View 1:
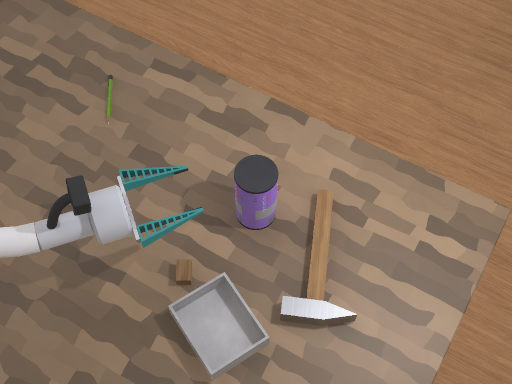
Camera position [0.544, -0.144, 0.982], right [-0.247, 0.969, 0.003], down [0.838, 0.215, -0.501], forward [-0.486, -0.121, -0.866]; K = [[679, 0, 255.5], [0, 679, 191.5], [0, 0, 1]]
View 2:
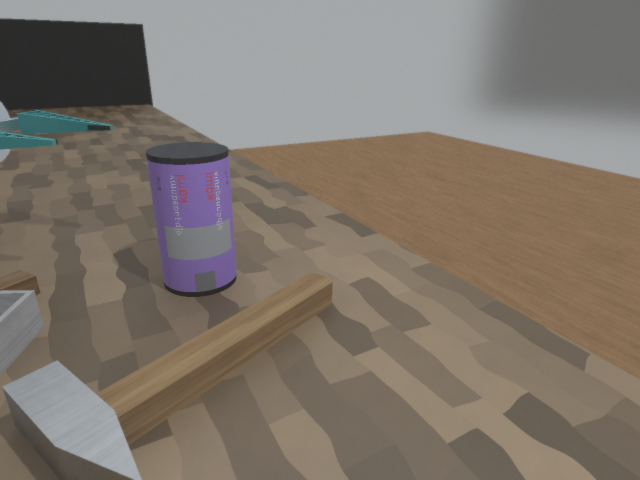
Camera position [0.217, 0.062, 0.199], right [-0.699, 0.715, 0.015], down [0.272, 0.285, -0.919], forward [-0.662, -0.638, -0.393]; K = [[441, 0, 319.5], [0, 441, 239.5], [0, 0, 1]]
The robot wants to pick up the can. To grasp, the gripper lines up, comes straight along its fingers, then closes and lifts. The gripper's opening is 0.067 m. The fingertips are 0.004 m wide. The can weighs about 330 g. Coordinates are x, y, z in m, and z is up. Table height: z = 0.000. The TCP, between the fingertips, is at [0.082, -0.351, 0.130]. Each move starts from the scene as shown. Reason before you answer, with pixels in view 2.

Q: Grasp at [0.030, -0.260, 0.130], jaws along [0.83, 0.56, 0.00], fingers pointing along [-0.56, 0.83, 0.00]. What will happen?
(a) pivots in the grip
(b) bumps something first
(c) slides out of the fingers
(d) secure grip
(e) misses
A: Open fingertips: [175, 150] and [211, 134]
Their height above the table: 0.130 m
Way in: clear.
Between the pads: nothing. They close 0.006 m to the side of it.
Answer: e

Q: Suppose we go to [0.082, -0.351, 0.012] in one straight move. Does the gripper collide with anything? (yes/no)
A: Path of the gripper's tip: [85, 134] to [109, 257]
Height above the table: 0.130 m to 0.012 m
After 0.092 m, the body of the gripper hits the table at [15, 259].
Answer: yes

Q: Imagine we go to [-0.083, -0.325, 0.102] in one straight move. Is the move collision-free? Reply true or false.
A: Path of the gripper's tip: [85, 134] to [257, 146]
Height above the table: 0.130 m to 0.102 m
Nothing is in the way.
Answer: true
